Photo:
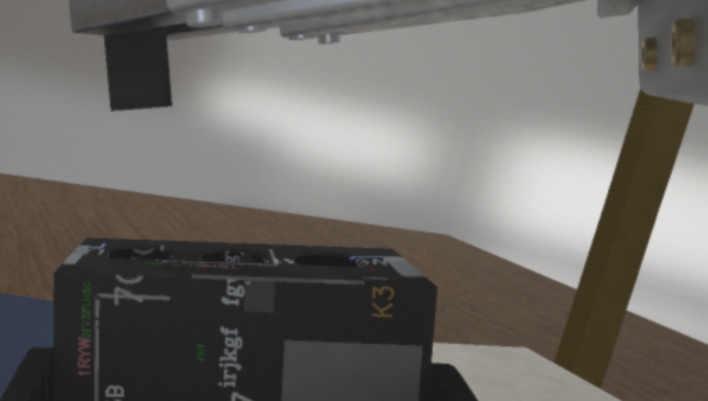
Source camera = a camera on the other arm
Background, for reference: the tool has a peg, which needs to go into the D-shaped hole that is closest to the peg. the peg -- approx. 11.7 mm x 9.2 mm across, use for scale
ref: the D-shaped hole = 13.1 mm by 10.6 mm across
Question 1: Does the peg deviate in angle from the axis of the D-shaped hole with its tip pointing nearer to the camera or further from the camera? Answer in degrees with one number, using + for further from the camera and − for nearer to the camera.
-2
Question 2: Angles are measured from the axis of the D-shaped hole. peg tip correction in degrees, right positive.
-6
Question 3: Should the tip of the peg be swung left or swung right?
It should be swung left.
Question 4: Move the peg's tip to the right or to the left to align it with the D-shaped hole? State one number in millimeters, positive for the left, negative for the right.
0.0
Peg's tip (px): (141, 108)
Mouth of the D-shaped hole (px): (138, 253)
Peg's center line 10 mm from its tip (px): (136, 55)
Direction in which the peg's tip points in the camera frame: [0.08, 0.99, 0.11]
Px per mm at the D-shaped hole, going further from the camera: 1.2
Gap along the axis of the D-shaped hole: 27.9 mm
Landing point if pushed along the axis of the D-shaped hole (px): (138, 253)
